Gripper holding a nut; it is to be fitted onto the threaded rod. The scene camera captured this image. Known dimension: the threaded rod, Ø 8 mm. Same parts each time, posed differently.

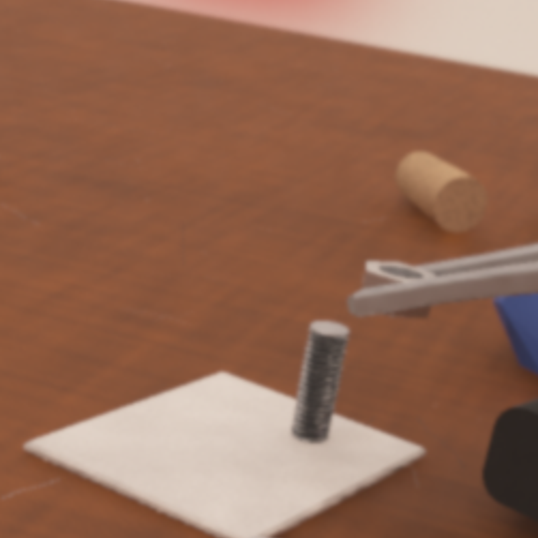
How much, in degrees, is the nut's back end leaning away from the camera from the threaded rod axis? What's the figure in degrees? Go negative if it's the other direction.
2
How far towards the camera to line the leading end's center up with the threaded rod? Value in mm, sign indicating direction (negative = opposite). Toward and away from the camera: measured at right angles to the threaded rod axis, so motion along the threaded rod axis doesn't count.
-8
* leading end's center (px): [392, 307]
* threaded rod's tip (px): [330, 327]
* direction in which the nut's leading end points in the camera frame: [-0.15, 0.90, 0.40]
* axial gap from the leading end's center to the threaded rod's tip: 8 mm

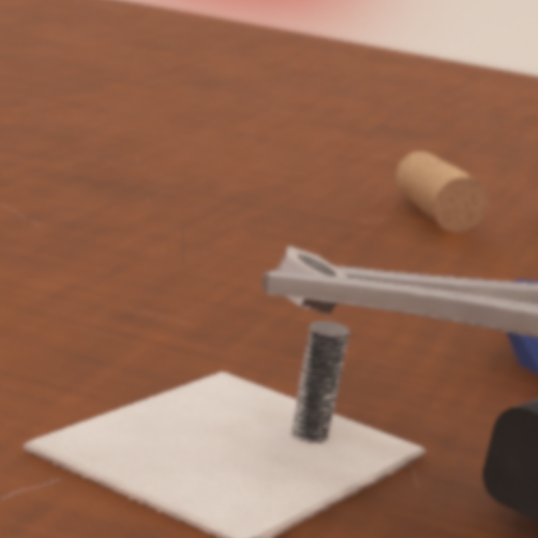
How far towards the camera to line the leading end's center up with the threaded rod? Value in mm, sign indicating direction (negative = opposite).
3
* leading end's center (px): [300, 296]
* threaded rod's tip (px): [330, 327]
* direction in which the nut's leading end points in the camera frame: [-0.42, 0.81, 0.42]
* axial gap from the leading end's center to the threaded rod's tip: 4 mm

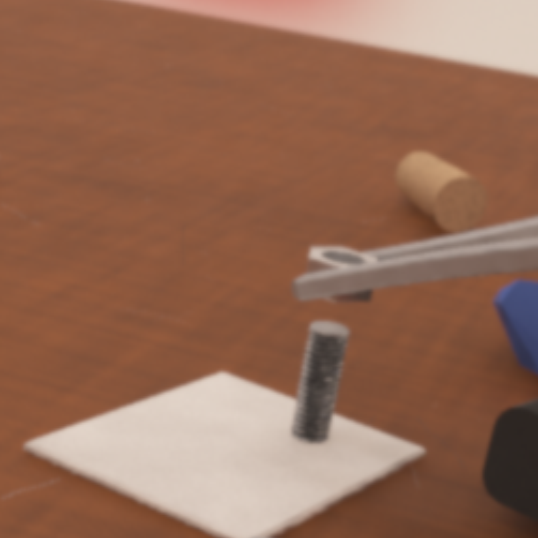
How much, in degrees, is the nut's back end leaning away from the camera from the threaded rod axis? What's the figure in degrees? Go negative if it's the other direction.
0
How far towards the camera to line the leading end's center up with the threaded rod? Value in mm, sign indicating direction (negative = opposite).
0
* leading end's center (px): [337, 292]
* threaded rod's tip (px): [330, 327]
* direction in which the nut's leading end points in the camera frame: [-0.13, 0.89, 0.43]
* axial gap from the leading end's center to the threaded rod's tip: 7 mm

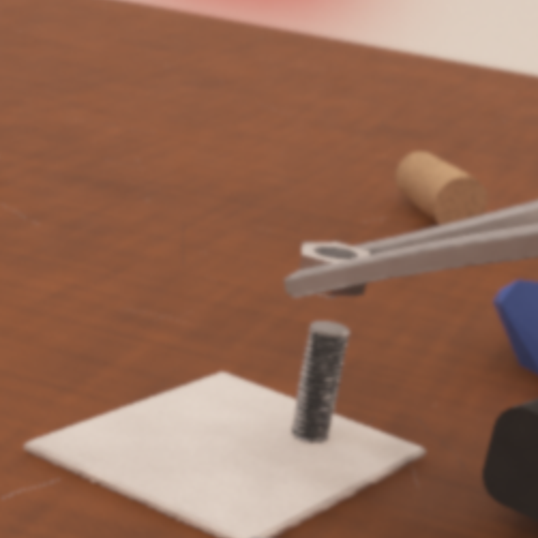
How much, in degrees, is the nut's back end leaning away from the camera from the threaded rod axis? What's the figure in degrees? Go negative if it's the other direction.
-1
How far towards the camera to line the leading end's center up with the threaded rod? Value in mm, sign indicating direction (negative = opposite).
2
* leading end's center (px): [330, 286]
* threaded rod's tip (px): [330, 327]
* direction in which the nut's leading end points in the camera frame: [-0.08, 0.89, 0.44]
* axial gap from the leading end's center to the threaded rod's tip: 7 mm

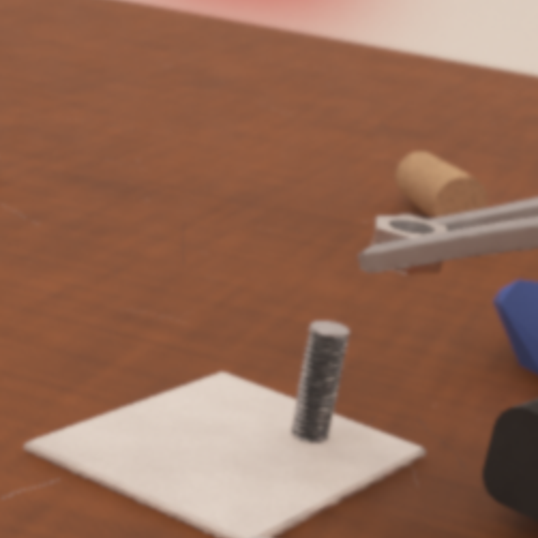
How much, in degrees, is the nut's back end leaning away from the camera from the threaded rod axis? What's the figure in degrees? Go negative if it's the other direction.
-3
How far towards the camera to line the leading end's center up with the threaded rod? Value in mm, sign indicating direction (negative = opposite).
-5
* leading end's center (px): [404, 262]
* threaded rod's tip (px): [330, 327]
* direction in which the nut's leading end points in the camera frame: [-0.10, 0.88, 0.47]
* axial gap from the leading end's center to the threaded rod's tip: 16 mm

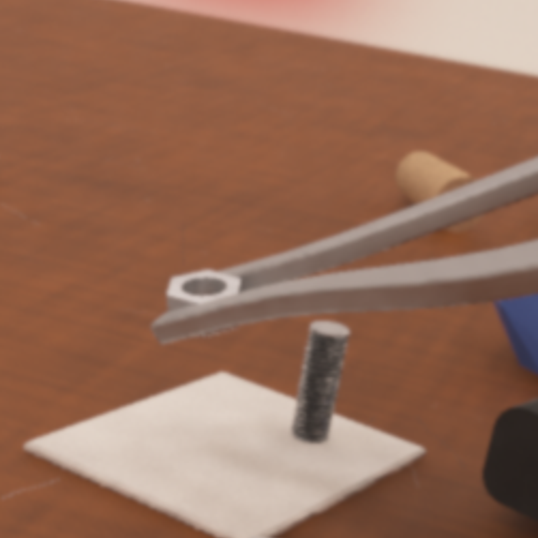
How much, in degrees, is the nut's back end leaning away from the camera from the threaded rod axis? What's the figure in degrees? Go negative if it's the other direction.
-8
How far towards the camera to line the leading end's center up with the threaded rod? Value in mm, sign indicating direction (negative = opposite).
-13
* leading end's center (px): [205, 320]
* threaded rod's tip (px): [330, 327]
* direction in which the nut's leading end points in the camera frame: [0.05, 0.84, 0.54]
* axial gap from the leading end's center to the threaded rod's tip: 2 mm

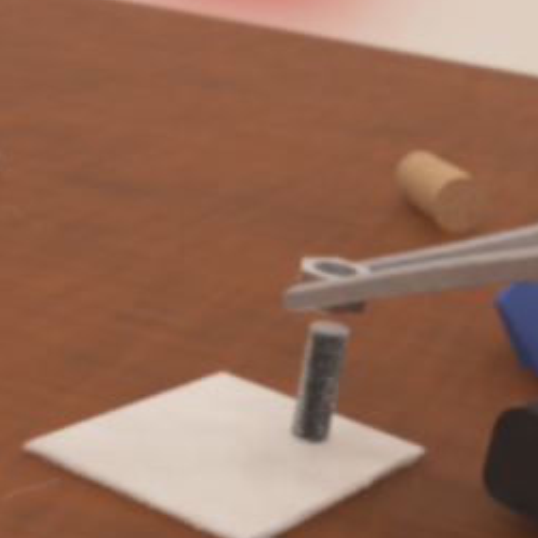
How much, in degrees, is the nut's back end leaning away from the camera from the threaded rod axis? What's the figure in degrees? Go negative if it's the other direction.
-1
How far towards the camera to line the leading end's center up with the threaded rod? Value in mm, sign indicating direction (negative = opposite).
-2
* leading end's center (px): [329, 303]
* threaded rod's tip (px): [330, 327]
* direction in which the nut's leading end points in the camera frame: [-0.12, 0.88, 0.45]
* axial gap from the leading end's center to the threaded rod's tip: 5 mm
